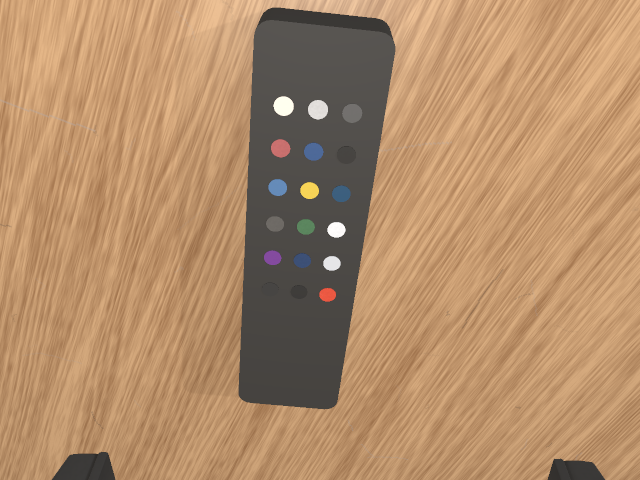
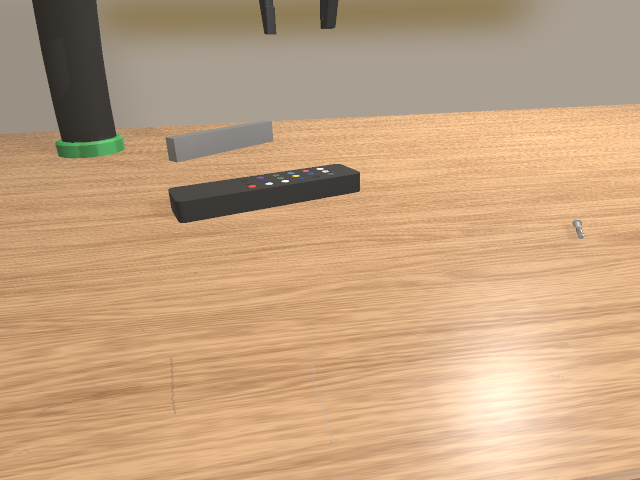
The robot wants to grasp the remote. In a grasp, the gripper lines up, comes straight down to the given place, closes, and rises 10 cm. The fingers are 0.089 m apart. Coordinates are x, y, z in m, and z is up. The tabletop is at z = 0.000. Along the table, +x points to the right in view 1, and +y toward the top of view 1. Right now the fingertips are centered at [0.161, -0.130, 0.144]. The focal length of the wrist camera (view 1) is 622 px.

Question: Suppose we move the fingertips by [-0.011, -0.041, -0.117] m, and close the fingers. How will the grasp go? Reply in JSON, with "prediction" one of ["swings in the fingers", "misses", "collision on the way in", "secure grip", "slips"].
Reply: {"prediction": "misses"}

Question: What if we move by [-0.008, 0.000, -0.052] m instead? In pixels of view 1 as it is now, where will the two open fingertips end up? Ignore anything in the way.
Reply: [141, 306] and [464, 309]
